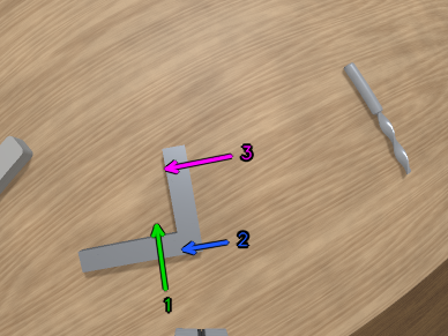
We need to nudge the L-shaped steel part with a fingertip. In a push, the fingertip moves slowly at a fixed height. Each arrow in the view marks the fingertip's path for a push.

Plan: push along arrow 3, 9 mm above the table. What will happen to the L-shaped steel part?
It slides, and turns counterclockwise by about 20° (seen from above).
